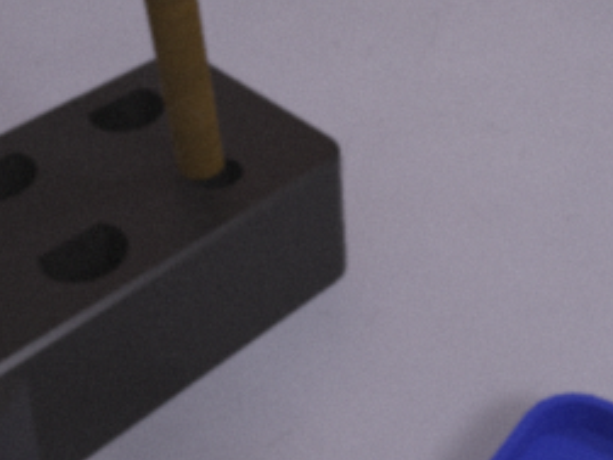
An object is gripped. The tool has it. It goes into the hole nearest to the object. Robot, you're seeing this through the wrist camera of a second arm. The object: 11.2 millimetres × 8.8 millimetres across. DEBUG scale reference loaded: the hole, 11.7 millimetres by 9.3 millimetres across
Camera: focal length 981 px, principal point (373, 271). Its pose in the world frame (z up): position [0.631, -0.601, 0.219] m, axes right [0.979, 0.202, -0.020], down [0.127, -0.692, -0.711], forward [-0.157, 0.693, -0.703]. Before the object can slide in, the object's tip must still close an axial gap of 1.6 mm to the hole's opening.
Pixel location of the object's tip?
(200, 164)

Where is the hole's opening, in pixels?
(218, 172)

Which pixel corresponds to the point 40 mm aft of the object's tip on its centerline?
(174, 18)

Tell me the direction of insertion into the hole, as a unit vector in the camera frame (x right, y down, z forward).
[0.02, 0.71, 0.70]

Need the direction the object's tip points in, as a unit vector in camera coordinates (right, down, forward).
[0.01, 0.69, 0.72]

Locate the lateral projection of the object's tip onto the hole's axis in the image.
(217, 167)

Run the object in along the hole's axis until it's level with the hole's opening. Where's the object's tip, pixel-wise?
(201, 169)

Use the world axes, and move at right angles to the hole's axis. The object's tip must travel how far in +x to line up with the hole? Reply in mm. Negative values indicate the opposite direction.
4.4

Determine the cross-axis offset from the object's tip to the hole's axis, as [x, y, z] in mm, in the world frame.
[4.4, -0.6, 0.0]

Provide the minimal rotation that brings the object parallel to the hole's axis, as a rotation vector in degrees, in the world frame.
[-1, -1, 0]

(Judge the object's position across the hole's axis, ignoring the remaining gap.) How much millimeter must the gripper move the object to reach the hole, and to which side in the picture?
3.8 mm to the right

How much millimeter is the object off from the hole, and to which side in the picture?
3.8 mm to the left

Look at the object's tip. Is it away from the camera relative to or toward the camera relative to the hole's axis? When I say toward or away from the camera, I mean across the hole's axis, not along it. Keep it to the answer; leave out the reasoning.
Away

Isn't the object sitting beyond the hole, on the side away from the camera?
Yes

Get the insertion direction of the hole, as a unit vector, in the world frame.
[0.00, 0.00, -1.00]

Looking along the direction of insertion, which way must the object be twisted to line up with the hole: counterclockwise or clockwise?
counterclockwise

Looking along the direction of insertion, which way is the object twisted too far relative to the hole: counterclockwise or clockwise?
clockwise
